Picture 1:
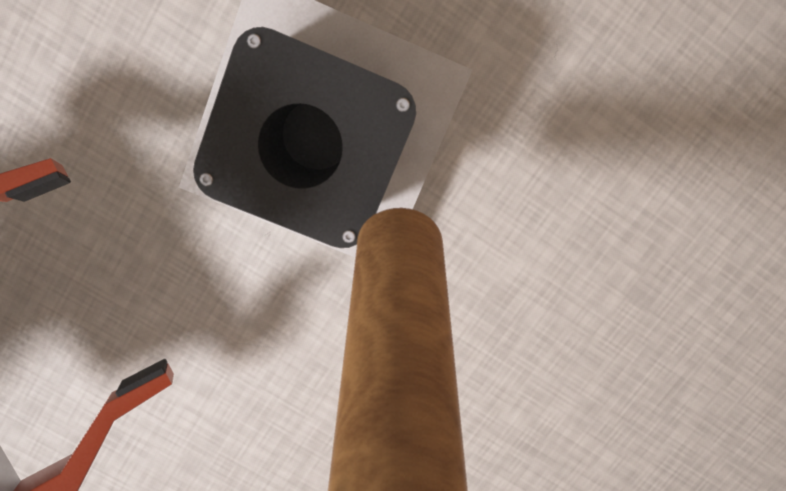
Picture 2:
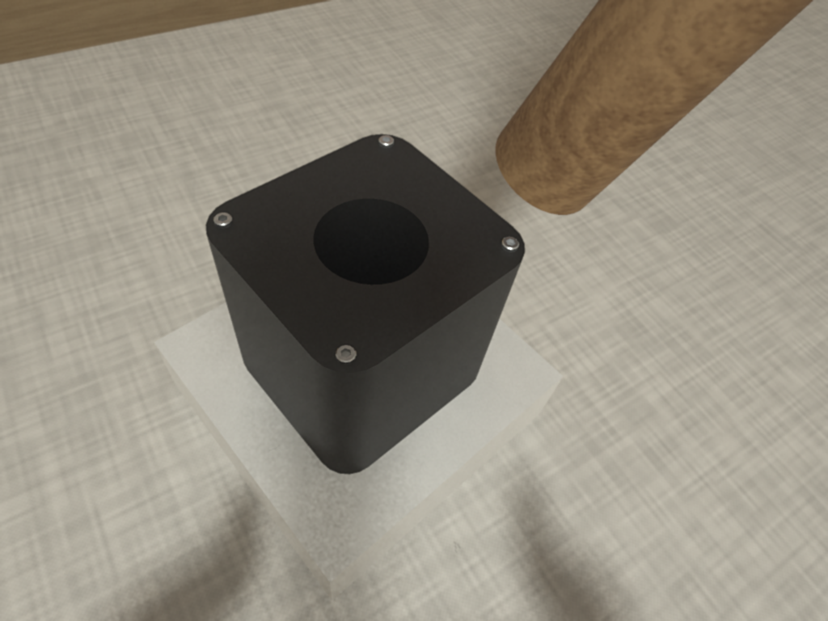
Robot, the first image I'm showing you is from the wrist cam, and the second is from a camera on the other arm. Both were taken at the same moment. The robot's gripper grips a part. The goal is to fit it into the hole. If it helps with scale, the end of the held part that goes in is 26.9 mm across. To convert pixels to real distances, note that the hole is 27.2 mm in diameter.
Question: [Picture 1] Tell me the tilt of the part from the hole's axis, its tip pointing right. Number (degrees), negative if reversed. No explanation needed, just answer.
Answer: 1.2
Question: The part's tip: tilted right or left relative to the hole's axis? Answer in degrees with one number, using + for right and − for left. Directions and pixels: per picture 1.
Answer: 1.2
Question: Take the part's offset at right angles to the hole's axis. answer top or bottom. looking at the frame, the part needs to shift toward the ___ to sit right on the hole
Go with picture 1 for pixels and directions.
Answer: top
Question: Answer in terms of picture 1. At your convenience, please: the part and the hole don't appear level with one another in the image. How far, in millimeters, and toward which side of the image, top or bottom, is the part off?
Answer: Toward the bottom, 29.5 mm
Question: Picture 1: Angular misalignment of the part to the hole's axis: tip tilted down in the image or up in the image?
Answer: up
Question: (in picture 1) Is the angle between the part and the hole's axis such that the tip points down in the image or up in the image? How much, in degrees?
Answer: up, 18.4°
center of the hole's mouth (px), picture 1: (300, 146)
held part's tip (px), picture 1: (400, 244)
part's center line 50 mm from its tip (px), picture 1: (398, 355)
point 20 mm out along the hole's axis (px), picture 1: (290, 153)
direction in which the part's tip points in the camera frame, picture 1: [0.01, -0.54, 0.84]
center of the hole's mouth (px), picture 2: (371, 239)
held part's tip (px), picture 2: (544, 167)
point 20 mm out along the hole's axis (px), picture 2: (375, 173)
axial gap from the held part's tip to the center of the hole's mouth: 12.0 mm
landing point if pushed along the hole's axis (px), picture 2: (531, 203)
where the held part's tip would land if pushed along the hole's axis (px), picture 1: (399, 236)
